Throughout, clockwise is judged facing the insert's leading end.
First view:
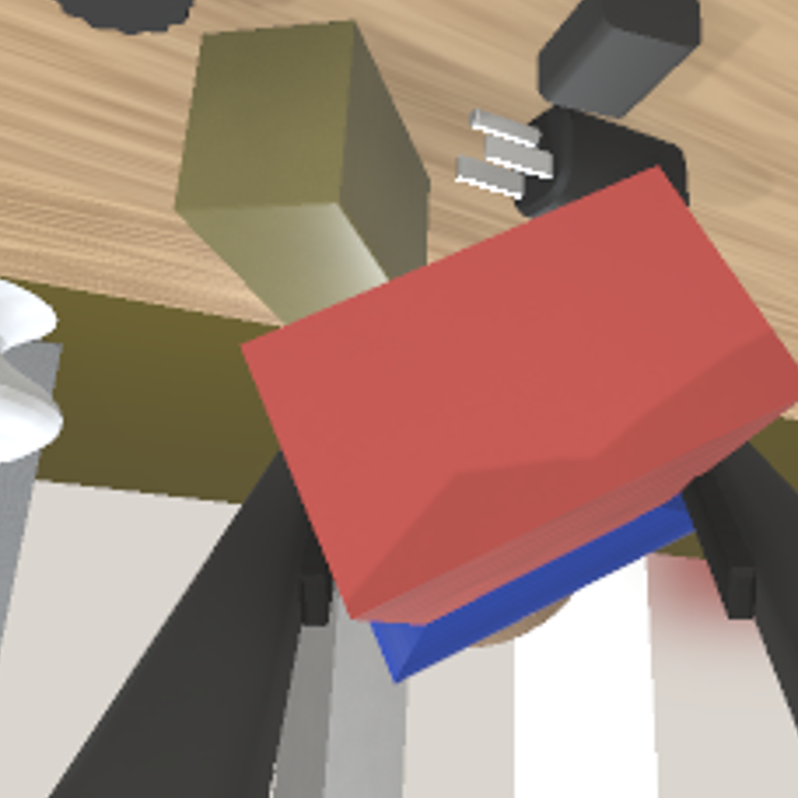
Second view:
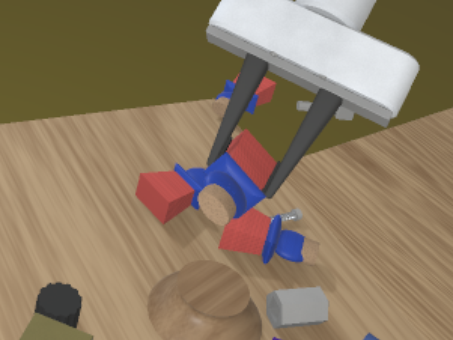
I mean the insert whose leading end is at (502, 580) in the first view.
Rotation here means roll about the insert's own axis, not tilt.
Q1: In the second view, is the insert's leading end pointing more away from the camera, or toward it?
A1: toward
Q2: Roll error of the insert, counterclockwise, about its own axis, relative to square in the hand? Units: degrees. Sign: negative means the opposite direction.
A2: -25
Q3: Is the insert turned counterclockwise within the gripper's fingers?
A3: no
